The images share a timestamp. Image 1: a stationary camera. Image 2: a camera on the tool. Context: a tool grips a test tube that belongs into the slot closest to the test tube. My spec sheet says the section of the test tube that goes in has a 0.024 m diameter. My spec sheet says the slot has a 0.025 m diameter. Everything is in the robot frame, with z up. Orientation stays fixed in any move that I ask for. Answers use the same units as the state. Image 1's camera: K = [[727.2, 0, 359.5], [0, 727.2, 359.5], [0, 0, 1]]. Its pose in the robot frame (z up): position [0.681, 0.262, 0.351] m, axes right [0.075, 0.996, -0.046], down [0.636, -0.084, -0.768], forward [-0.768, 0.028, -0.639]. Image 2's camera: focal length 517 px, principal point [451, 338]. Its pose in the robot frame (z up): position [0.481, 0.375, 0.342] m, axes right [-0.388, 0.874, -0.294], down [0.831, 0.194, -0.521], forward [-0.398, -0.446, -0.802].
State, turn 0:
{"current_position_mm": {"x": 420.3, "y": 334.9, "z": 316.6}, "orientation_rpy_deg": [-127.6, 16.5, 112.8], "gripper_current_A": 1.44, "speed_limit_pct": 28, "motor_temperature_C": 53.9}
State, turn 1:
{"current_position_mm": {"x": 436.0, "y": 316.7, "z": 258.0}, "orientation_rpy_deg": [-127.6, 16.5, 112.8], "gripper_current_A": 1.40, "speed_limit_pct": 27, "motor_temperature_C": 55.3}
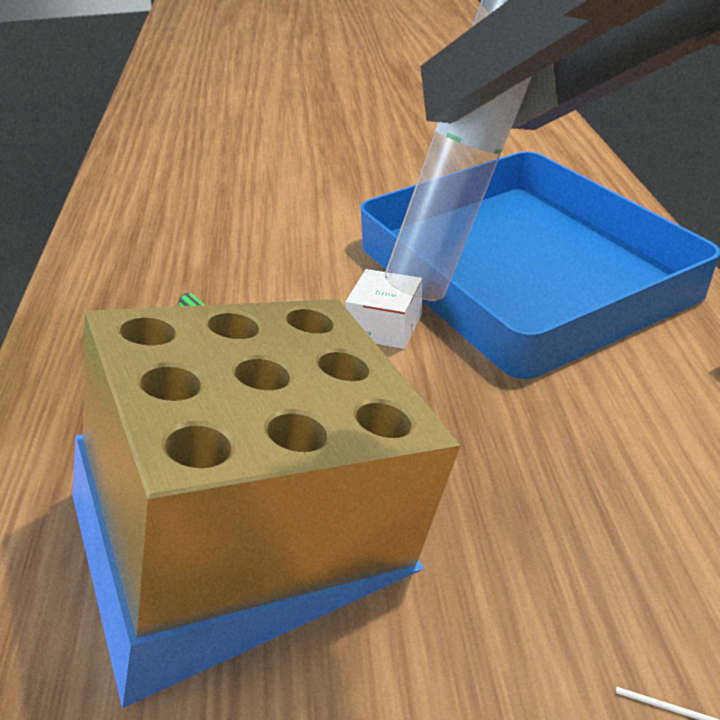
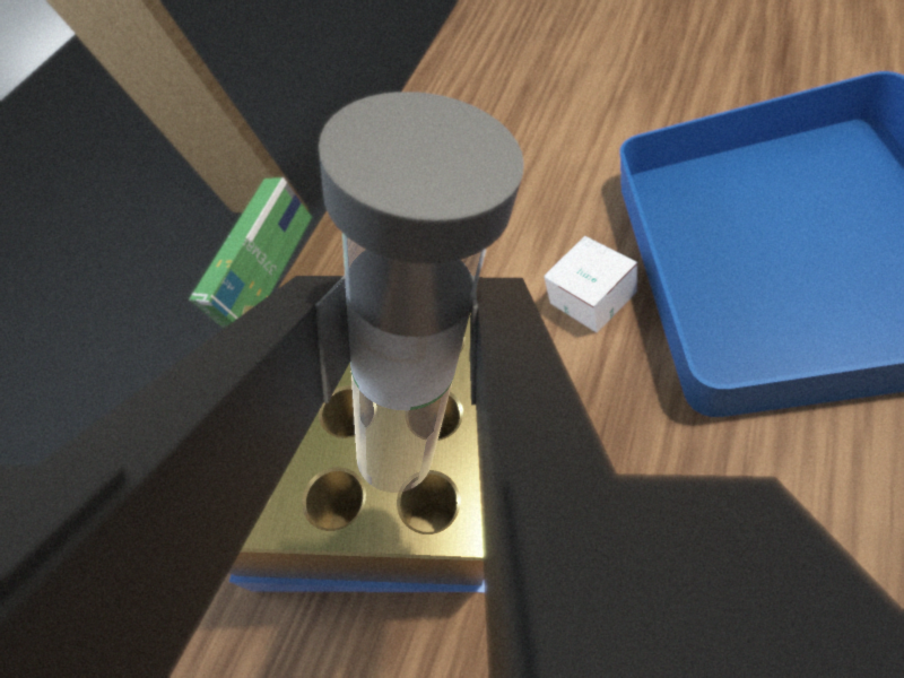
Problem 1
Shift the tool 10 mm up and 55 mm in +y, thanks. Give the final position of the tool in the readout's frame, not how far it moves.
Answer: {"x": 436.0, "y": 371.7, "z": 268.0}

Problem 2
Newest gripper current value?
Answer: 1.40 A

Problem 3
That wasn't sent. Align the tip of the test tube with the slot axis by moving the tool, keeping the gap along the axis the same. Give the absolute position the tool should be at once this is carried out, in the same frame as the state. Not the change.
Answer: {"x": 429.5, "y": 321.7, "z": 255.9}

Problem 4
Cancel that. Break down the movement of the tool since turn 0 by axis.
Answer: {"x": 15.7, "y": -18.2, "z": -58.6}
